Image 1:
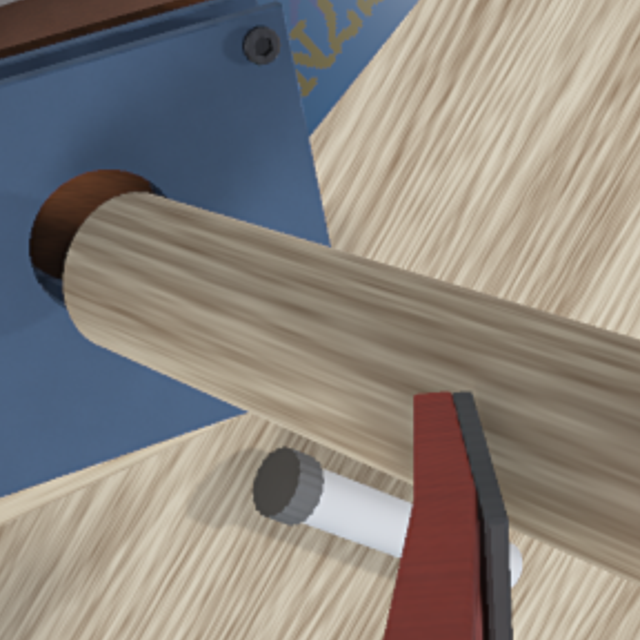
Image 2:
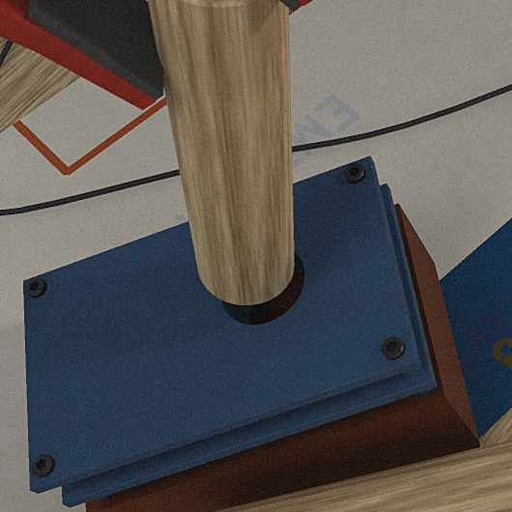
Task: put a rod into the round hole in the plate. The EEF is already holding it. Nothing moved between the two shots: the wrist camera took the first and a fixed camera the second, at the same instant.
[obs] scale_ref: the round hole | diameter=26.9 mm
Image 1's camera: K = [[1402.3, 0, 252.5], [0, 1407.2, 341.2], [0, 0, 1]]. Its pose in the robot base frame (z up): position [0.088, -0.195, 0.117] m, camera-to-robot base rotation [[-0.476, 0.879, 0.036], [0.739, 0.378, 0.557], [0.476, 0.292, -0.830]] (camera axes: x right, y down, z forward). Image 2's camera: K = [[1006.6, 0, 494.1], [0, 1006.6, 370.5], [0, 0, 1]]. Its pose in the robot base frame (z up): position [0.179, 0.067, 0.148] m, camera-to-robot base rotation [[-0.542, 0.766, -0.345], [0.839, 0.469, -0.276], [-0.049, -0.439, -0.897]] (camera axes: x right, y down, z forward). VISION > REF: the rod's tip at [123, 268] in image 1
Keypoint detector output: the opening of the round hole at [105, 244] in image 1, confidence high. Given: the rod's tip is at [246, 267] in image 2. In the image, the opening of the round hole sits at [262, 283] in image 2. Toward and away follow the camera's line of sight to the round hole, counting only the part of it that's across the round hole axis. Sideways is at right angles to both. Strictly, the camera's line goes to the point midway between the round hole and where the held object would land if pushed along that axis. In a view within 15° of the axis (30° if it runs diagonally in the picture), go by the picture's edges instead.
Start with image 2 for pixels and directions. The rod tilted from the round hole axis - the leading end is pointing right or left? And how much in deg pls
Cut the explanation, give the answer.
left, 19°

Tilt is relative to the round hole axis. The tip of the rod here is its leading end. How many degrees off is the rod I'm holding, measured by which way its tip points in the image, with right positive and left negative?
-19°
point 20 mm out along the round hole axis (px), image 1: [131, 281]
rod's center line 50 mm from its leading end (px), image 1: [330, 345]
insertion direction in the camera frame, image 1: [-0.30, -0.36, 0.88]
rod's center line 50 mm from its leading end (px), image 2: [235, 158]
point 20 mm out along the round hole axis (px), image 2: [230, 250]
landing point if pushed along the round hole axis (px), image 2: [263, 285]
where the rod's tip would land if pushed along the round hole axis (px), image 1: [109, 249]
